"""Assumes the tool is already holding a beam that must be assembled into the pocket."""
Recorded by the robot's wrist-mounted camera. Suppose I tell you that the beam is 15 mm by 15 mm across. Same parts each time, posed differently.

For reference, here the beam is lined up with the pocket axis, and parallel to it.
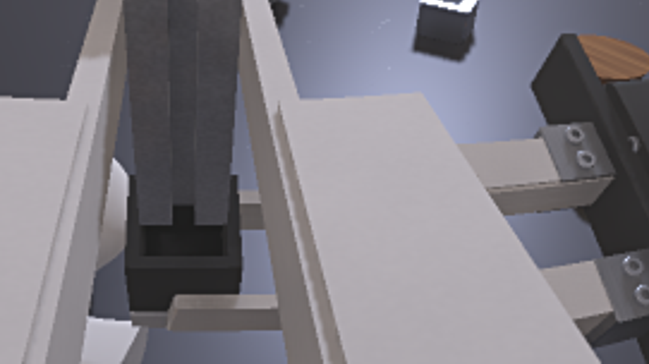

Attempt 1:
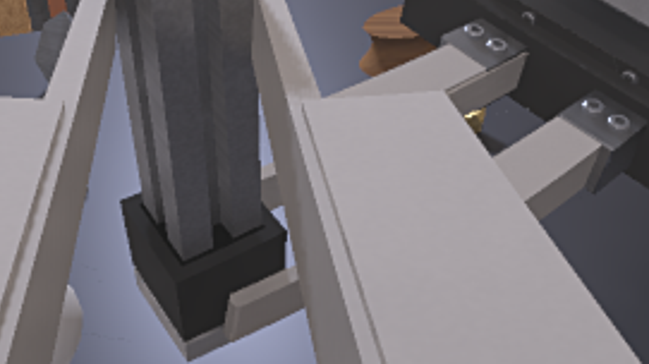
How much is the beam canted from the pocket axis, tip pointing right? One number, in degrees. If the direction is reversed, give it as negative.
0
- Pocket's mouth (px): [201, 216]
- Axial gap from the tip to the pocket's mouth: 0.7 mm

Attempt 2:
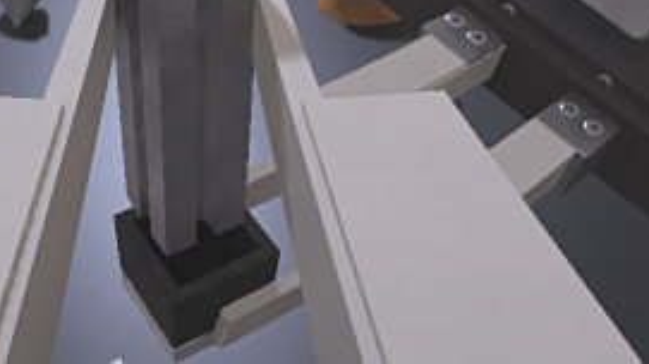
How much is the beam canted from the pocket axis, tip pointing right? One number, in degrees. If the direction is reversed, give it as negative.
0
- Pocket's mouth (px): [195, 234]
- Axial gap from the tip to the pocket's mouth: 3.4 mm

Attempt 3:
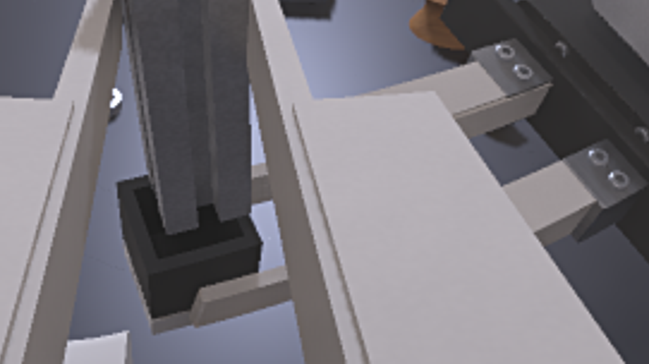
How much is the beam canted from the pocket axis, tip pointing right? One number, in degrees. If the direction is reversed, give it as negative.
3
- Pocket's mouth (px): [187, 212]
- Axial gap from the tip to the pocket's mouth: 6.8 mm

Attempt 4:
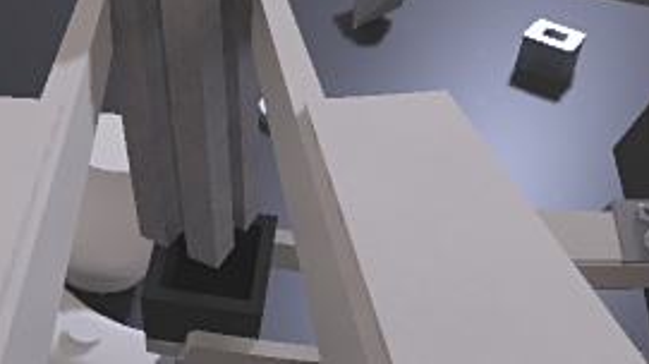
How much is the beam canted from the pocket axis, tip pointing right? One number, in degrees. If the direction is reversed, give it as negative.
4
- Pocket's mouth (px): [211, 256]
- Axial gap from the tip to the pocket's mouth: 10.1 mm

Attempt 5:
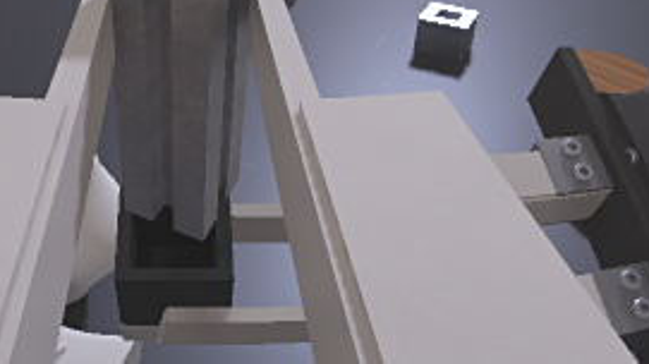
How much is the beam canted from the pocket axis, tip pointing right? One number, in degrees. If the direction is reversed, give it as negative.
0
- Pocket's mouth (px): [174, 232]
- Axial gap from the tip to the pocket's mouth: 11.5 mm

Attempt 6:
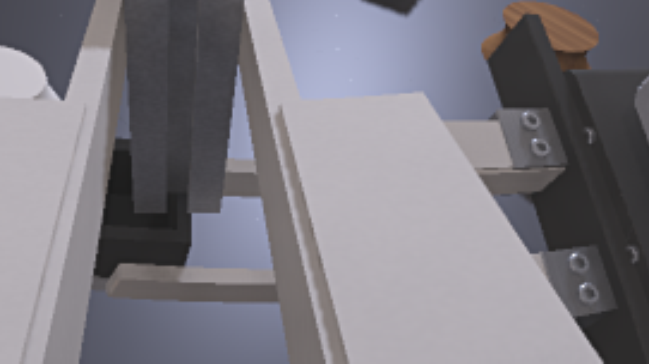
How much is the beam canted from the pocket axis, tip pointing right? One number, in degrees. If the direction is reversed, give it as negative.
5
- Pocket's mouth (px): [132, 188]
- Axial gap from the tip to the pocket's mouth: 2.1 mm

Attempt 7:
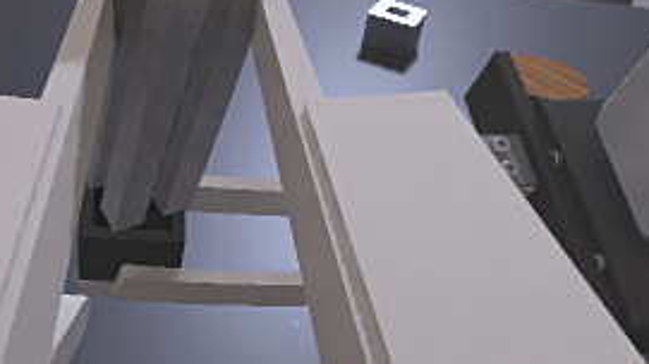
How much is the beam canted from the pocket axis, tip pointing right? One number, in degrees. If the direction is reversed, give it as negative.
-6
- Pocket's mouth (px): [133, 196]
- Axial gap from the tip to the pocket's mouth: 21.7 mm
